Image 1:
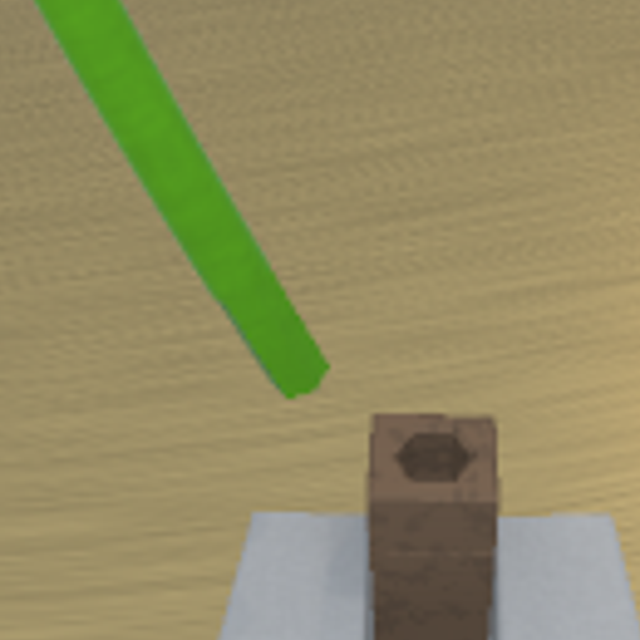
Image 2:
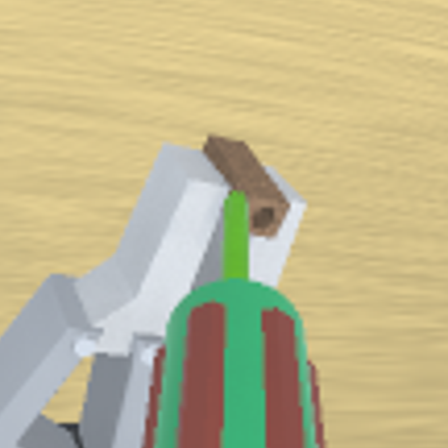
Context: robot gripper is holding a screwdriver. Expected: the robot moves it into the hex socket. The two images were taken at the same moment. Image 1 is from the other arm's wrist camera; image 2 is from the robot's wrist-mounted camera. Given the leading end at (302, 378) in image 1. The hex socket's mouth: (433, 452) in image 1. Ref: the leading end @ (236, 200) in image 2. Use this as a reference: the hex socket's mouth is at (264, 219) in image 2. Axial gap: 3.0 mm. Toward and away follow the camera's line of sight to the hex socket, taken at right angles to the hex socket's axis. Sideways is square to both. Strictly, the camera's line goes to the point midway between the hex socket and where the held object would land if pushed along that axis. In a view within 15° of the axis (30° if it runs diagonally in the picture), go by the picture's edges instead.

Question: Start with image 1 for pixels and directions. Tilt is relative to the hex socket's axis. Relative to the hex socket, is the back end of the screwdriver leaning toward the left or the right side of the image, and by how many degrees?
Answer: Toward the left side, 21 degrees
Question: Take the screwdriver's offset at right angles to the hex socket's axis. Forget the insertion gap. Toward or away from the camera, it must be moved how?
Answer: Toward the camera
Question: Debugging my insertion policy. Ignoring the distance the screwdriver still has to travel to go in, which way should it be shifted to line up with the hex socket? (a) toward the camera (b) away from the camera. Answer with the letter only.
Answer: a
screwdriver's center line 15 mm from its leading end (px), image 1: (205, 221)
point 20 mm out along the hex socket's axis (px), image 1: (435, 225)
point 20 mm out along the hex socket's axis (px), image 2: (304, 278)
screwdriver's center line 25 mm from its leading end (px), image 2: (235, 266)
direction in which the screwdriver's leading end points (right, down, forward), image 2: [0.01, -0.46, 0.89]
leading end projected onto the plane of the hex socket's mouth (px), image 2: (231, 192)
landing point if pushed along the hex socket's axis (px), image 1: (305, 407)
